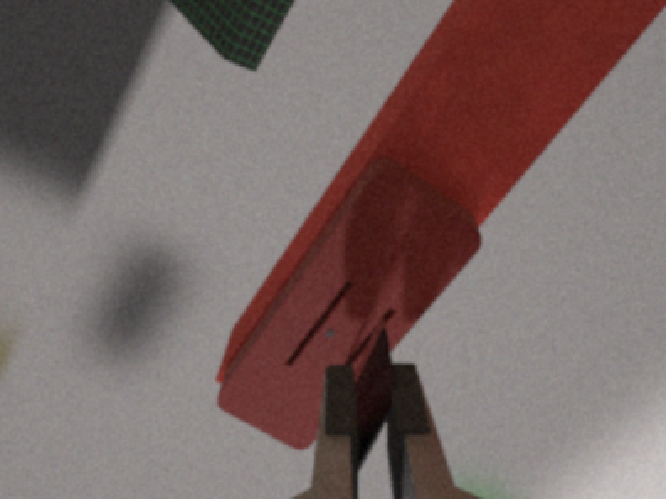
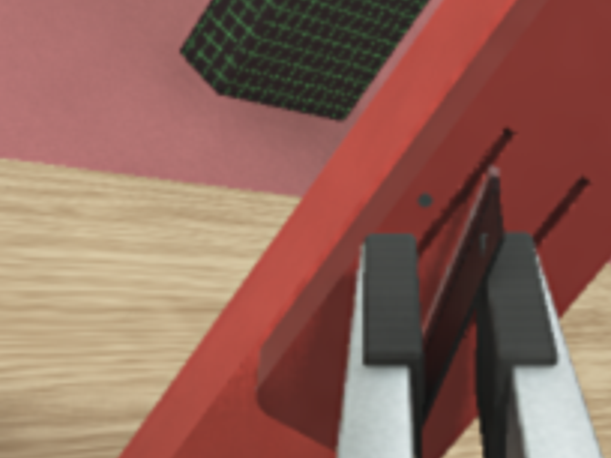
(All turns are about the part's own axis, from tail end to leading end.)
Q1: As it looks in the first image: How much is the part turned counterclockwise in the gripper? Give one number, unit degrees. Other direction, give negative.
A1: -21

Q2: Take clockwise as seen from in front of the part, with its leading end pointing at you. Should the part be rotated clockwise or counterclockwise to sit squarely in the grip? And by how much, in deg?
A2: 21° clockwise

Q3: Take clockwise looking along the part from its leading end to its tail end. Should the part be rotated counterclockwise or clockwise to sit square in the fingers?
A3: Clockwise
